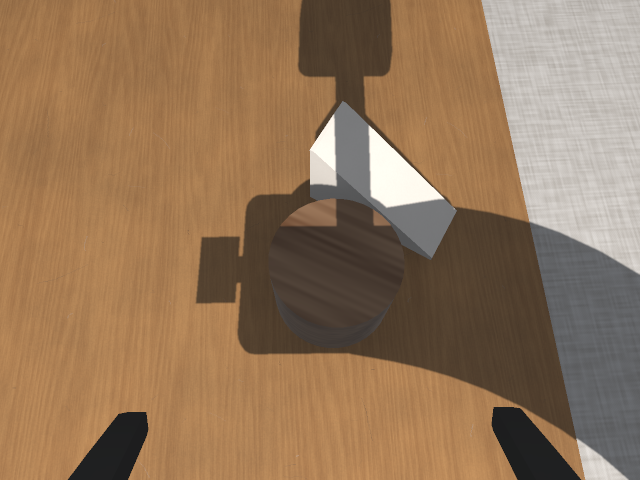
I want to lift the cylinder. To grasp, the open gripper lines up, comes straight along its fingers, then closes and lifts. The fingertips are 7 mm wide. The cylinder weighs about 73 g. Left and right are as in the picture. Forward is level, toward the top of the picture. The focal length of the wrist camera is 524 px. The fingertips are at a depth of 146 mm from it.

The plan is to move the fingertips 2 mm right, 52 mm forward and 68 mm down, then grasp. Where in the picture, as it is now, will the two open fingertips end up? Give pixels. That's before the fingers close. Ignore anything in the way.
(211, 301) and (431, 299)

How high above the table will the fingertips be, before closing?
34 mm

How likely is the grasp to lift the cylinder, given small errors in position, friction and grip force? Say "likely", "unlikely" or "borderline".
borderline

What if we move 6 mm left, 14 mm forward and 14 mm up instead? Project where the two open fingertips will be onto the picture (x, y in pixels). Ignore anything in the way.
(113, 360) and (479, 356)

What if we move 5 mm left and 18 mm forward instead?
(137, 354) and (467, 350)

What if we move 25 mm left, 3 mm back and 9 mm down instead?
(69, 432) and (399, 427)

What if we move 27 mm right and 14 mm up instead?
(237, 417) and (614, 412)

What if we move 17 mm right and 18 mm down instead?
(220, 423) and (528, 419)

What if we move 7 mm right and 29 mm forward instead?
(183, 316) and (504, 313)
